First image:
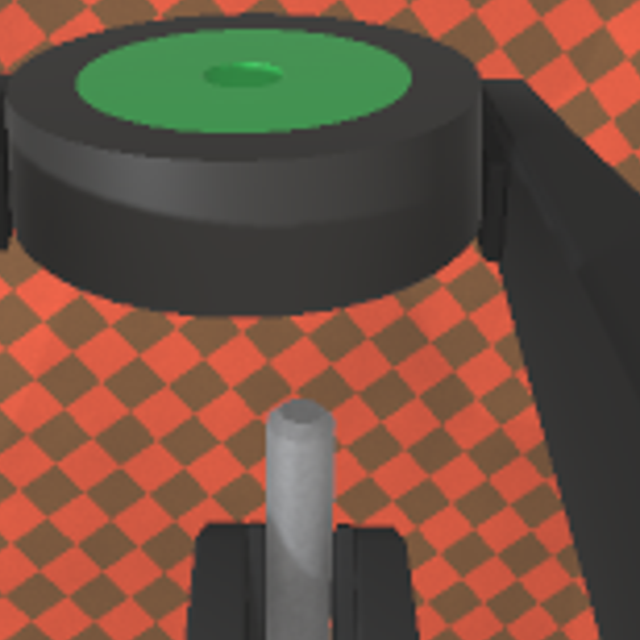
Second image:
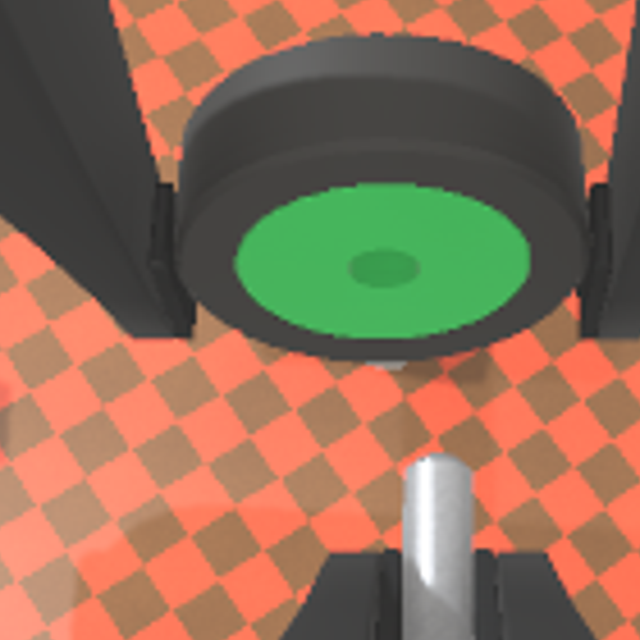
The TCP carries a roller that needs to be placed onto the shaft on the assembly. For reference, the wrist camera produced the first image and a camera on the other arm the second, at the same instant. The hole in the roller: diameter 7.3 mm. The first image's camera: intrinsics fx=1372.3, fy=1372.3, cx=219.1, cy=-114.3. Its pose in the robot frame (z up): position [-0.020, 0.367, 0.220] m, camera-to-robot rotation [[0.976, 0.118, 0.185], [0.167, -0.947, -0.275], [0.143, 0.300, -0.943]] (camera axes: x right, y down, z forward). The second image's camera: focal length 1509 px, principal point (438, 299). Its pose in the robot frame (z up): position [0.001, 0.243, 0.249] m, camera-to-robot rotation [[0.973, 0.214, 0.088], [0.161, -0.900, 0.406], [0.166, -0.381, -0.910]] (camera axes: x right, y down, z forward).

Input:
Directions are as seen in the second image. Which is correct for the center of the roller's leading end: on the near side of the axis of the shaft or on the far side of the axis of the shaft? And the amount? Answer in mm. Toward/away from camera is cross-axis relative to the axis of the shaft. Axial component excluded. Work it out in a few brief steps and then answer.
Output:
The second image: leading end at (384, 269), shaft at (438, 462)
The first image: leading end at (246, 211), shaft at (301, 411)
Let g be the gap along the axis, d the offset away from the second image's camera, and s the offset to the right in the second image
s ≈ -5.4 mm
In the second image it looks 19.0 mm out along the axis: 0.92 g - 0.39 d - 0.01 s = 19.0
In the first image it looks 16.4 mm out along the axis: 0.85 g + 0.53 d + 0.04 s = 16.4
Solving: g = 20.2 mm, d = -1.0 mm
So: near side, 1.0 mm

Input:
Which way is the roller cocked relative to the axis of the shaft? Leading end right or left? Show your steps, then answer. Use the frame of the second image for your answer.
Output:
Leading end at (384, 269)
10 mm back along its center line: (382, 185)
If it were straight, that would be at (385, 184)
The difference has a component of 3.0 px left
At about 9.79 px/mm, that's 3.0 / 9.79 = 0.3 mm
Its tail end leans asin(0.3 / 10) = 2° that way, so its leading end points right
So: right

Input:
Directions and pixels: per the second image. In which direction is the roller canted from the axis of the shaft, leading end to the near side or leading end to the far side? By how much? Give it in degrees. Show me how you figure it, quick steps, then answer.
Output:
Leading end at (384, 269)
10 mm back along its center line: (382, 185)
If it were straight, that would be at (385, 184)
The difference has a component of 1.1 px to the far side
At about 5.43 px/mm, that's 1.1 / 5.43 = 0.2 mm
Its tail end leans asin(0.2 / 10) = 1° that way, so its leading end points to the near side
So: near side, 1°
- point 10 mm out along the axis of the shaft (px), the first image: (303, 311)
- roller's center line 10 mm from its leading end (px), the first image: (243, 104)
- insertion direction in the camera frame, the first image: [-0.01, 0.98, 0.19]
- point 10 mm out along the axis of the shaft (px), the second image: (438, 366)
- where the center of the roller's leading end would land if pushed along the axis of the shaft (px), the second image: (380, 457)
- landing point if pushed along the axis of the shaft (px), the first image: (243, 417)
